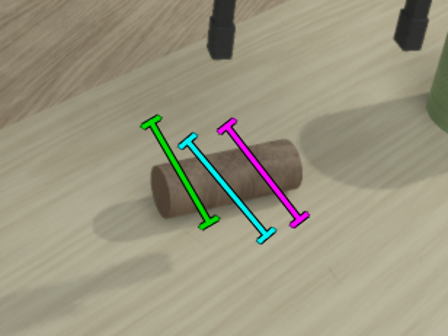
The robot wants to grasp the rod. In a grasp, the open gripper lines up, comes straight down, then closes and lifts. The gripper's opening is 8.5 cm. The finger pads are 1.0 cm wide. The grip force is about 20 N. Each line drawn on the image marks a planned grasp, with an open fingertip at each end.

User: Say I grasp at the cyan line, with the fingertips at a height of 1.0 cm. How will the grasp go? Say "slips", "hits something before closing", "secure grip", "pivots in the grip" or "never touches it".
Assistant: secure grip
